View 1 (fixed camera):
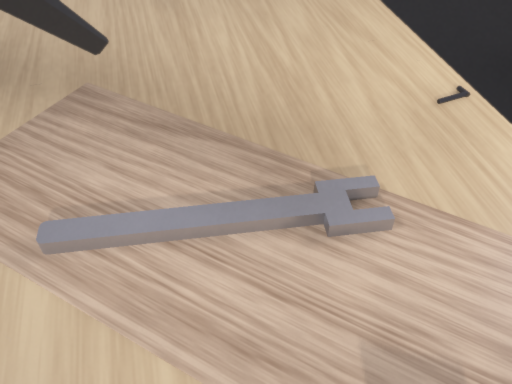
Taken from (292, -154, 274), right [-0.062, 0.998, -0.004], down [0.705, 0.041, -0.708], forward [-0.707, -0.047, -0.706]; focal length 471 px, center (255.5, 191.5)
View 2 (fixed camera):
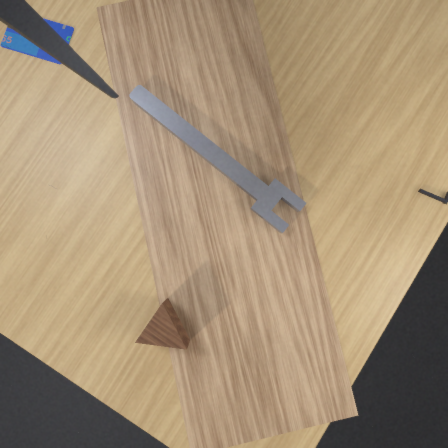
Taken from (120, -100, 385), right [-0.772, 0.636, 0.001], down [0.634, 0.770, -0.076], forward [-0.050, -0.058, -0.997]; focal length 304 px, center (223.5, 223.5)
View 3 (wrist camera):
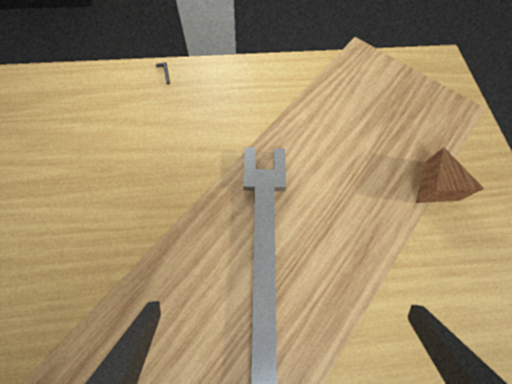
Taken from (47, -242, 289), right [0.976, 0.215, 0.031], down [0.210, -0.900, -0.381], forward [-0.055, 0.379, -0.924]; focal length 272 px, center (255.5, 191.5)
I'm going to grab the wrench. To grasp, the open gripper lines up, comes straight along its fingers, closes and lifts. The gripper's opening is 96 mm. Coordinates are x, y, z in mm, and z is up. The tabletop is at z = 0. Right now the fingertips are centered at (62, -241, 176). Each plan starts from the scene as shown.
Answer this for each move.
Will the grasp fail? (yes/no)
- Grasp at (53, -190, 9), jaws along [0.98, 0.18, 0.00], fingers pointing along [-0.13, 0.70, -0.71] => no
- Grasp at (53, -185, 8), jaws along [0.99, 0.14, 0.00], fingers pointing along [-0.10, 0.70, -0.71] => no
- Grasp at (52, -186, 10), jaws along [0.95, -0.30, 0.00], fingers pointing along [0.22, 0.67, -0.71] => yes
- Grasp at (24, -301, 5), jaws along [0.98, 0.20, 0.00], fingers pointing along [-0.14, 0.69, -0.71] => yes
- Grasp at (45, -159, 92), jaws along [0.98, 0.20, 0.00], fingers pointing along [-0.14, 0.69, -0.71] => yes
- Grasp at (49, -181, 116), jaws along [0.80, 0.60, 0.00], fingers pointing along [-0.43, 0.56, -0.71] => yes
